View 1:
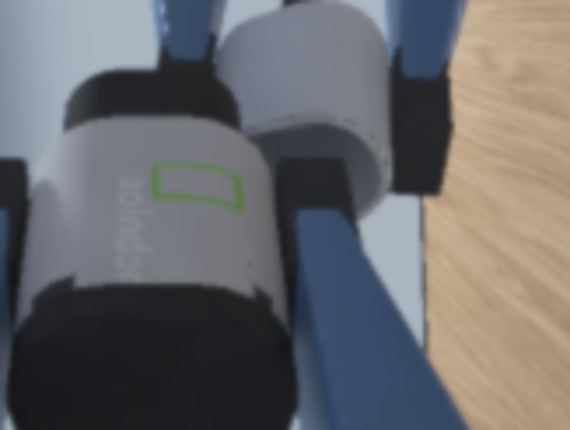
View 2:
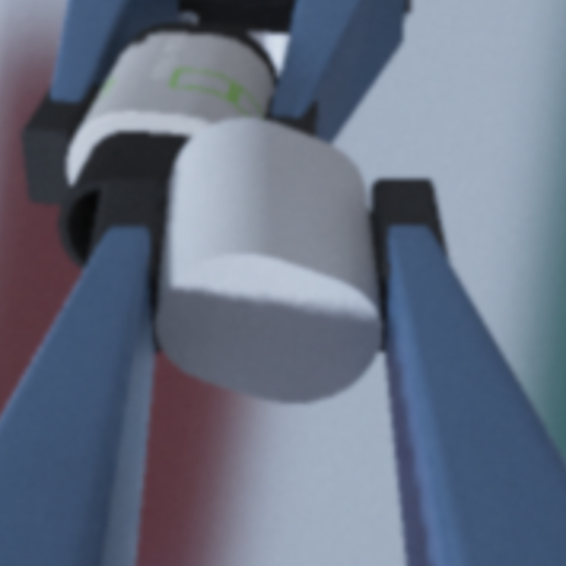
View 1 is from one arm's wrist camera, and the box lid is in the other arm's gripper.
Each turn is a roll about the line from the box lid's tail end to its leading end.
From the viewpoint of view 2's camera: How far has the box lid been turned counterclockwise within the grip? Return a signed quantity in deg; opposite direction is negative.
-25
